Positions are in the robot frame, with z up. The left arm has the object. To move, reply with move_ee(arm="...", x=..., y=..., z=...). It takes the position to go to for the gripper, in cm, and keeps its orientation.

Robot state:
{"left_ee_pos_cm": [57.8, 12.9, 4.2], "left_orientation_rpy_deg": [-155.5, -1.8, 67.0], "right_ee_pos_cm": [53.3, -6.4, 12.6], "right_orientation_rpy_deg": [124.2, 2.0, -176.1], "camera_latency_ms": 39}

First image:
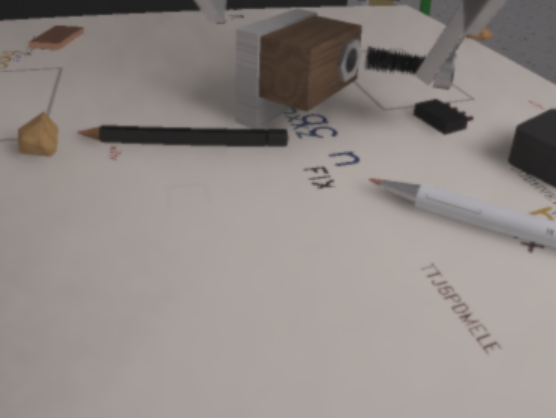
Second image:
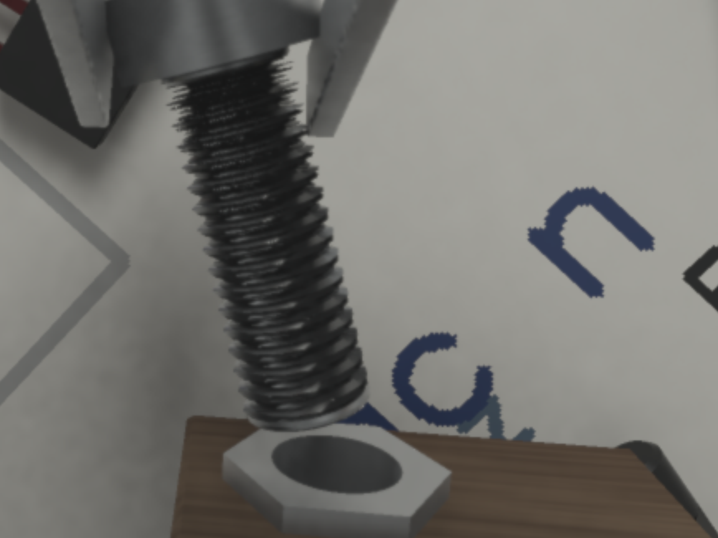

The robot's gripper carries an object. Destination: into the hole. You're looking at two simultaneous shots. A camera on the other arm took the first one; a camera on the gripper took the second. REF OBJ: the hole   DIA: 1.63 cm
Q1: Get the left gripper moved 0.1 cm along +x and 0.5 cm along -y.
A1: move_ee(arm="left", x=57.9, y=12.4, z=4.2)

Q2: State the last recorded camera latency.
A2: 39 ms
